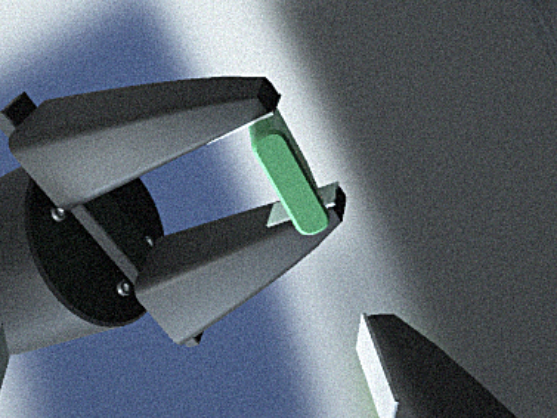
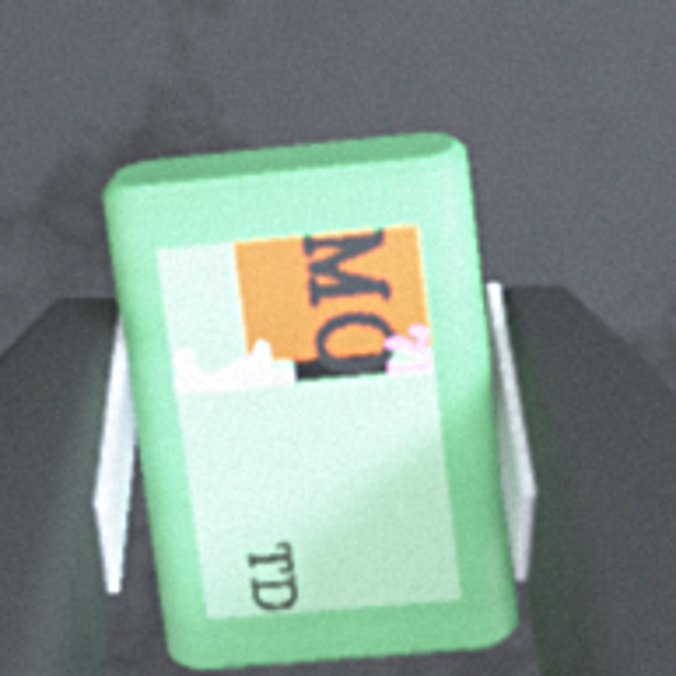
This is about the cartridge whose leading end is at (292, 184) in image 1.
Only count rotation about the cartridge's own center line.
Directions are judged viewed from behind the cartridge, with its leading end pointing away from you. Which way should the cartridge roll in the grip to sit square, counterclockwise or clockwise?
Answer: Clockwise
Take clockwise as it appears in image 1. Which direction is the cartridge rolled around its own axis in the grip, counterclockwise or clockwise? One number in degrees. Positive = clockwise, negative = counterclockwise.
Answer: +4.3
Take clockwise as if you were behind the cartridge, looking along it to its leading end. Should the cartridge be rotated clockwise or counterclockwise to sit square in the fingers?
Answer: Clockwise
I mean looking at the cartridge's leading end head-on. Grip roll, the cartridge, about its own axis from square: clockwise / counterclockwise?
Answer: Clockwise
